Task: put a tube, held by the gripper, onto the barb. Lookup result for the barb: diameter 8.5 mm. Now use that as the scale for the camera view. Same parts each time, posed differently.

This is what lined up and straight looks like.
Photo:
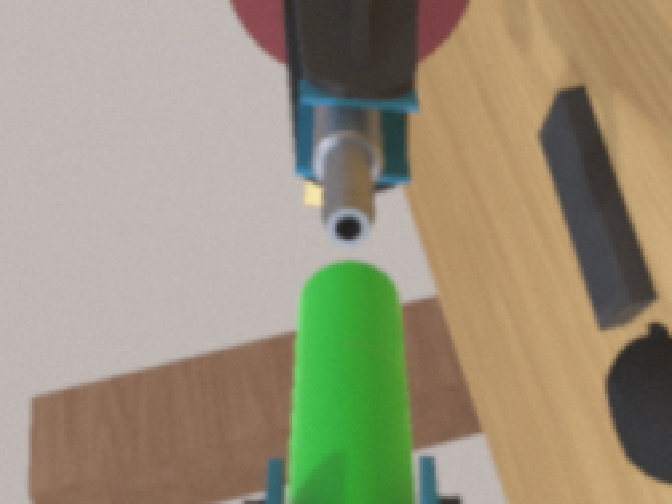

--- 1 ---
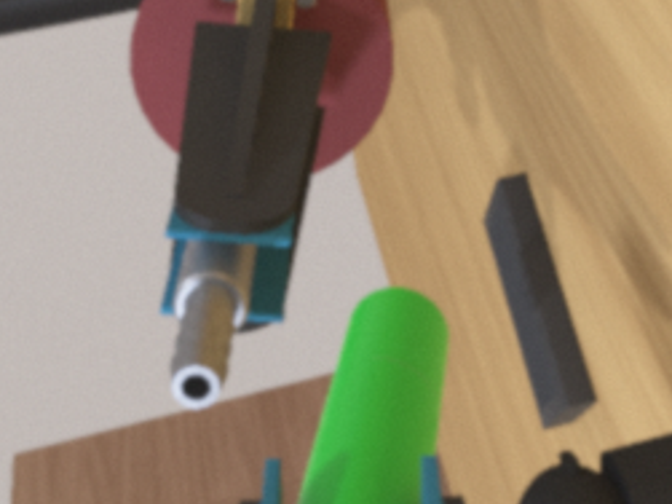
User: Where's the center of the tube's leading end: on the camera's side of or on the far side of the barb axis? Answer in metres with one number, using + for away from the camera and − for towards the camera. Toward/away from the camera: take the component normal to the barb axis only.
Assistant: -0.0123
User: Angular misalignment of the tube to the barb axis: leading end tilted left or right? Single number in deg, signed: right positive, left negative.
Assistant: +9
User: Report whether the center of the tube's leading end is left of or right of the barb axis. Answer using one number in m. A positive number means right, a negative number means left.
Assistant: +0.0275
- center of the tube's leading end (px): (398, 333)
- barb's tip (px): (196, 387)
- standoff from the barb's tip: 0.0038 m

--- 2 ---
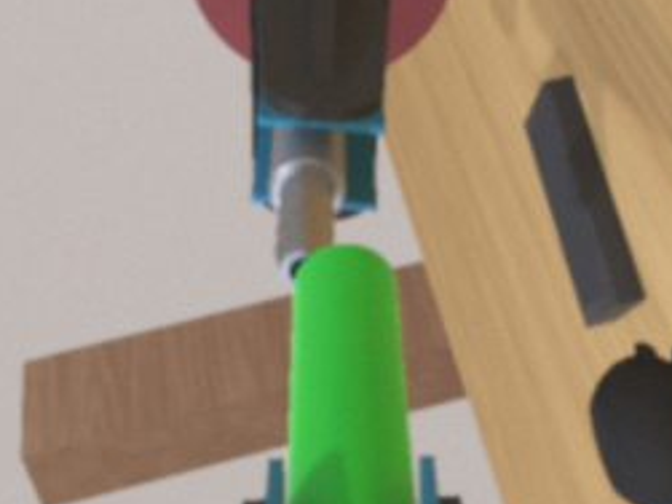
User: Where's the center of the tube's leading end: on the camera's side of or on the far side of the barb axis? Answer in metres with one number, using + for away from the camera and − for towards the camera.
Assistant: +0.0003
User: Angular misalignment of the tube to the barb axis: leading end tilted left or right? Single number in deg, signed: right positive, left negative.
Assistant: 0
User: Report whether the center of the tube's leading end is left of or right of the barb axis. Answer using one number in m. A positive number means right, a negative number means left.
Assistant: +0.0056
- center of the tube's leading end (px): (345, 285)
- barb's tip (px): (304, 271)
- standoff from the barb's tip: 0.0028 m

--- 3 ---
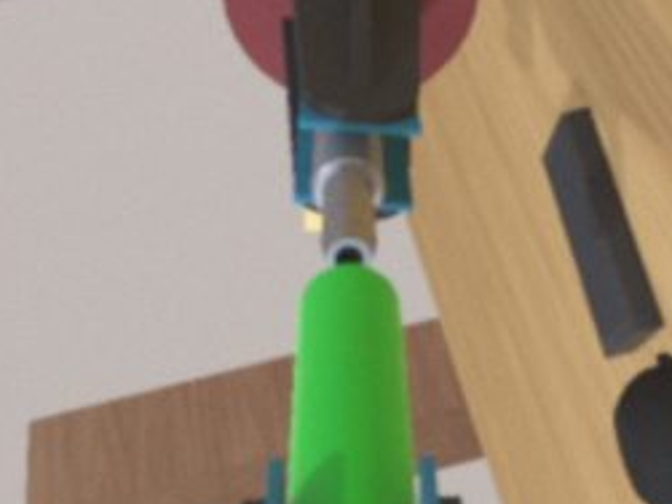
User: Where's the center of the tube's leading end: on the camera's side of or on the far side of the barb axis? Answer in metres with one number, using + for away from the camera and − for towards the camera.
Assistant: 0.0000
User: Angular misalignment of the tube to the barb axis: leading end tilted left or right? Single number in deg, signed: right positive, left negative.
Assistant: 0
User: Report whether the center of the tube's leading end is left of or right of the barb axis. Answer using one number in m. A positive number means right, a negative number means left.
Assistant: -0.0001
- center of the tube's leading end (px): (349, 308)
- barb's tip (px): (349, 259)
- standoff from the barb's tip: 0.0124 m

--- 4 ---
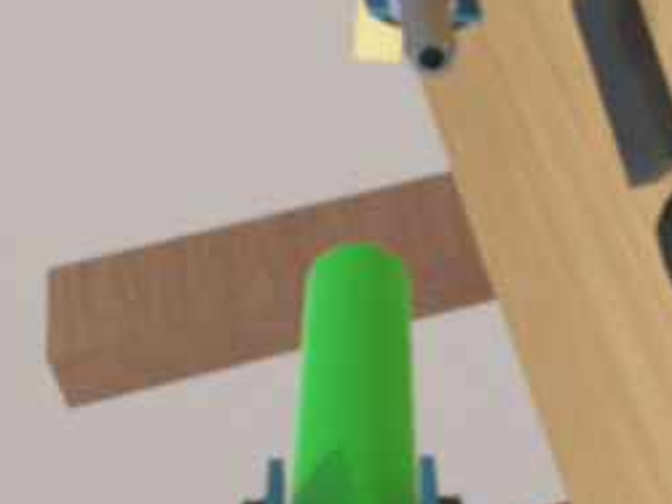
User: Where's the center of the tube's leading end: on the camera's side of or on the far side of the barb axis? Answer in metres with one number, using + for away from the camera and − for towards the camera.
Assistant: +0.0178
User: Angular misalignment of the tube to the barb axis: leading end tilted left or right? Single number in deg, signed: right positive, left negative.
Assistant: +2
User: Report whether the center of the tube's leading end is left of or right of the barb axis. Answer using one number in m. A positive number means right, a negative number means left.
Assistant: -0.0131
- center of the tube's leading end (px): (358, 285)
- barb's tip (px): (432, 58)
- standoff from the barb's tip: 0.0285 m
